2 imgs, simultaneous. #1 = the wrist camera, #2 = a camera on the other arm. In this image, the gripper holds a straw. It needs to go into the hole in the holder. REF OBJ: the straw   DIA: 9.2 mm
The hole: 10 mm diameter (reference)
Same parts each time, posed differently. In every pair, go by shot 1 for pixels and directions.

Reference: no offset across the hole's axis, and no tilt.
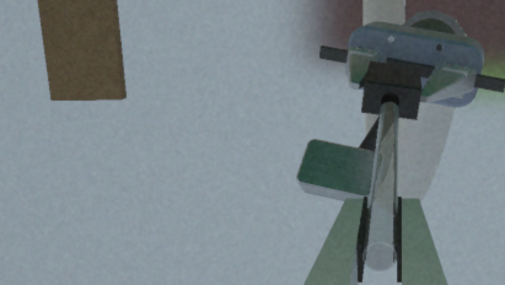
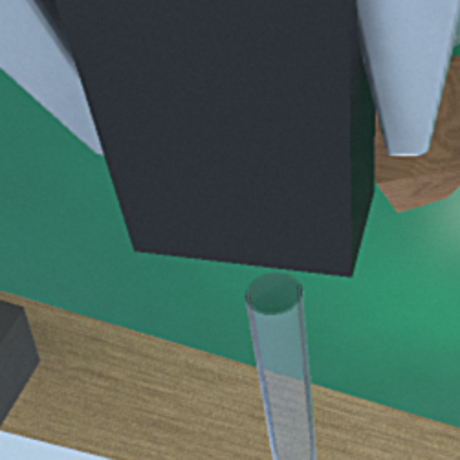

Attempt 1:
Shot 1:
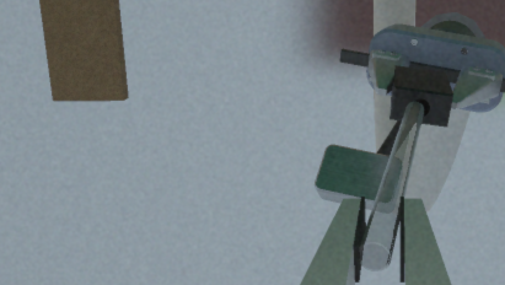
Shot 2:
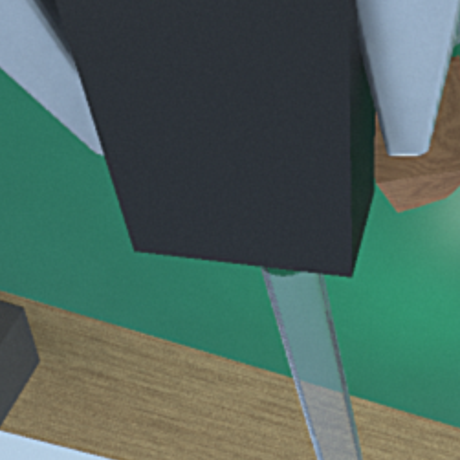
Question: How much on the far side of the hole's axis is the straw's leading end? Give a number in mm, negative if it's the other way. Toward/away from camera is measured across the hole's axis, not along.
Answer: -1.1

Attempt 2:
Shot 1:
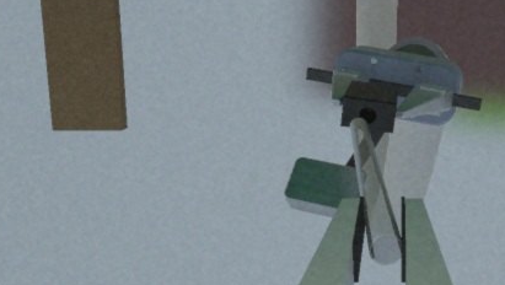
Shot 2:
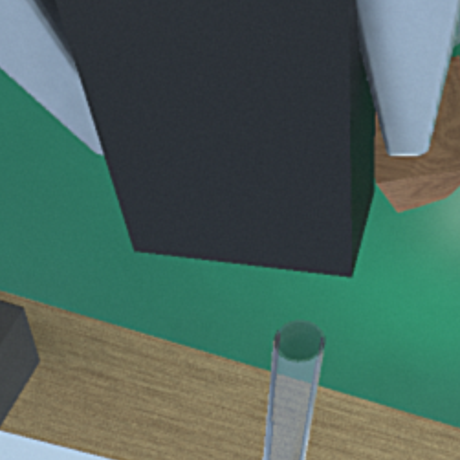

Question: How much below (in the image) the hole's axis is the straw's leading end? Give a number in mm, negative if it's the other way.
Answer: -2.5

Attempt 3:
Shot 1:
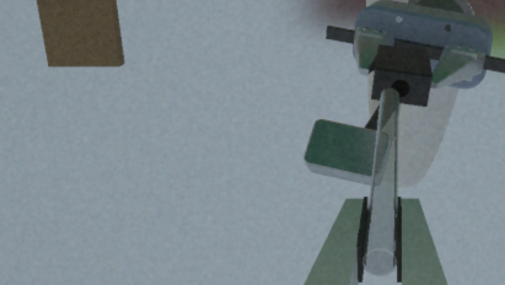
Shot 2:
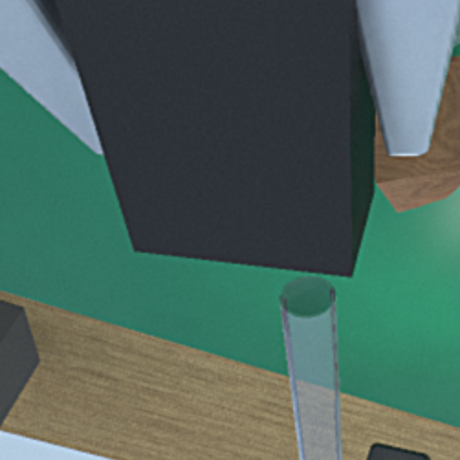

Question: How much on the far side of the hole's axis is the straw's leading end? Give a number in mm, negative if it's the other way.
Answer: -1.3
